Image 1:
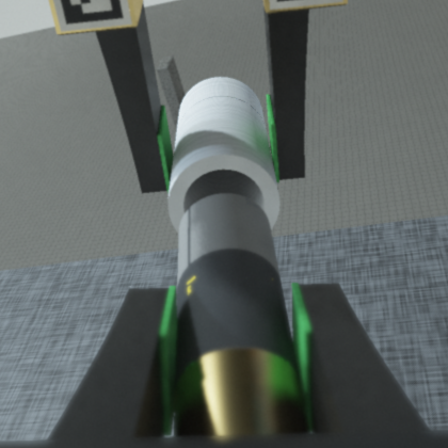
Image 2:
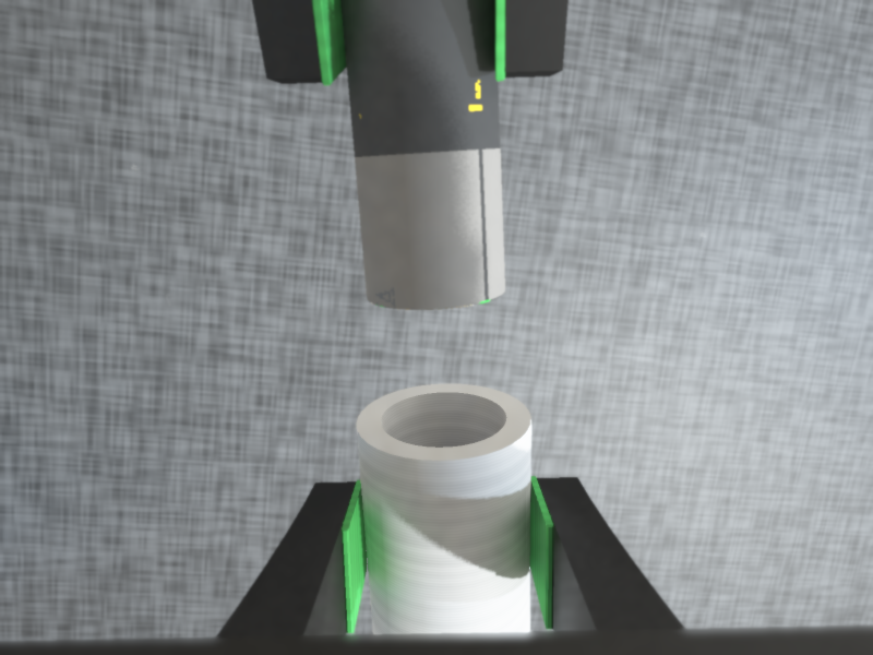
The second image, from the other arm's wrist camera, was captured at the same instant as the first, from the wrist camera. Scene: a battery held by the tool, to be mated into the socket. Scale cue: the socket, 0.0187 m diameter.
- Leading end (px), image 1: (224, 231)
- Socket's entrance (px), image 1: (223, 205)
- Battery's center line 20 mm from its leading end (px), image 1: (230, 297)
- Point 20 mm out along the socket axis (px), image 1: (225, 253)
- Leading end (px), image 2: (436, 295)
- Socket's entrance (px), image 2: (443, 417)
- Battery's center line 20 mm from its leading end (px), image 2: (426, 139)
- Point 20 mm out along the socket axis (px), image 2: (438, 287)
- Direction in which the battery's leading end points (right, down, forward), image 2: [0.06, 0.97, 0.25]
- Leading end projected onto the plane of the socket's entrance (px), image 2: (441, 433)
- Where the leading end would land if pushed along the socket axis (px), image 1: (223, 185)

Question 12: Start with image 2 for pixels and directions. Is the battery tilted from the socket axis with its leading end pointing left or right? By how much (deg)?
1 degree right

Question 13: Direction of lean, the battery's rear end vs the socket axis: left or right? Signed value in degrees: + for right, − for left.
-1

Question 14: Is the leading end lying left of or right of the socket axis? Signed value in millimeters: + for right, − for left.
0

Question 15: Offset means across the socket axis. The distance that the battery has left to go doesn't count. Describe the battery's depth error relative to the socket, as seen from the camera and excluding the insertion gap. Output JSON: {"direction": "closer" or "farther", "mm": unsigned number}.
{"direction": "closer", "mm": 5}

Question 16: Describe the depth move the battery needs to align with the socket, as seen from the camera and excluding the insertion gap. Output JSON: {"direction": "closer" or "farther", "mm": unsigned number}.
{"direction": "farther", "mm": 5}

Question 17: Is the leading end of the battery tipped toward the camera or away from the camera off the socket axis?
Toward
